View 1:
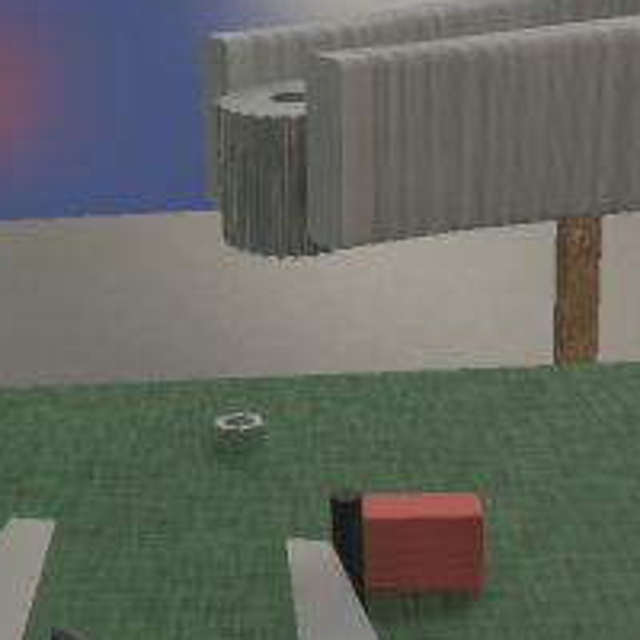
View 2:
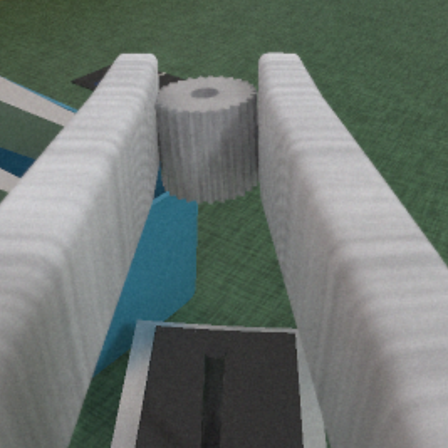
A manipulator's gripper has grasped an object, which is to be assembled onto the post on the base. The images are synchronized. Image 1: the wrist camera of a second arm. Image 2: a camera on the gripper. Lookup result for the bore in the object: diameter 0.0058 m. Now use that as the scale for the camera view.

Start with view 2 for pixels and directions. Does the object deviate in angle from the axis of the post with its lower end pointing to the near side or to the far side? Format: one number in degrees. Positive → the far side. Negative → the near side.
-3
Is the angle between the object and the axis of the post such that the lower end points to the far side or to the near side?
near side
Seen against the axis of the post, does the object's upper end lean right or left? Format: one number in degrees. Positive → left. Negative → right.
6
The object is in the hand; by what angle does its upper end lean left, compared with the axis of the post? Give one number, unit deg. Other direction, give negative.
6
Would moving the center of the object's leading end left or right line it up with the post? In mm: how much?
2.5 mm right
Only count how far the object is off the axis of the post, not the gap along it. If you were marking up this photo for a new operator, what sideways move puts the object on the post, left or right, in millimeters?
Right, 2.5 mm
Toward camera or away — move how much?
8.7 mm toward the camera.
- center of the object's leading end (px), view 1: (295, 233)
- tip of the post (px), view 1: (346, 494)
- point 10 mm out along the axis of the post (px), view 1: (344, 432)
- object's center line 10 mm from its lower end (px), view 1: (293, 163)
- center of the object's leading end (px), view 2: (211, 179)
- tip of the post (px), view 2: (215, 350)
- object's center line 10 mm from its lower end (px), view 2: (207, 135)
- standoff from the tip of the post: 42.0 mm
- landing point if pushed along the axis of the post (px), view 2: (205, 324)
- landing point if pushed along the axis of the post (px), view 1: (305, 512)
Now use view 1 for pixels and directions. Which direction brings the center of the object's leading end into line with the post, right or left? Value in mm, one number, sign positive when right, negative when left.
6.2
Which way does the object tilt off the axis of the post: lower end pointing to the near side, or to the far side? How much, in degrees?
7° to the far side
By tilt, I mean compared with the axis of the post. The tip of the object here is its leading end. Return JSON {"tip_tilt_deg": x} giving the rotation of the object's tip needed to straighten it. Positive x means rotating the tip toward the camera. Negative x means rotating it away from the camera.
{"tip_tilt_deg": 7}
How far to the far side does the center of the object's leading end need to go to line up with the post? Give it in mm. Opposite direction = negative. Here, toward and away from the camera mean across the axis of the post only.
6.7
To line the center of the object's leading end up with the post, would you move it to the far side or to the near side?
far side
